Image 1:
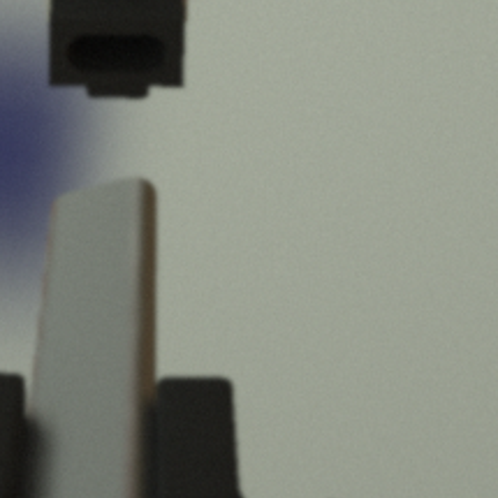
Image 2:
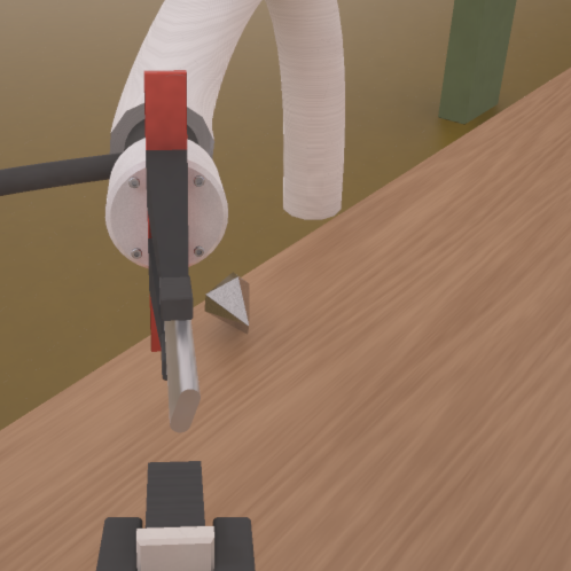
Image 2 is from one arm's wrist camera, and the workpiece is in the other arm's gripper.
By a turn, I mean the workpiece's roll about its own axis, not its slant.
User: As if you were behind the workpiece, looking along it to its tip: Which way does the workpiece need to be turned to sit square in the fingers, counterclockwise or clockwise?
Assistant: clockwise
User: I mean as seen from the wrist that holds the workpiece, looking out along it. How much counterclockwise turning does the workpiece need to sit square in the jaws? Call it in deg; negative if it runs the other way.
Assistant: -18
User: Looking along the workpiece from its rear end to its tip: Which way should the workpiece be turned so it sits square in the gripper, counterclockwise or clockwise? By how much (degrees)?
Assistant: 18° clockwise
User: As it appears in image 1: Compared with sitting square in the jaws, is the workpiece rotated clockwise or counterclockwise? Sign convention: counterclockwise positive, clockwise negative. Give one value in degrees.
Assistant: 18
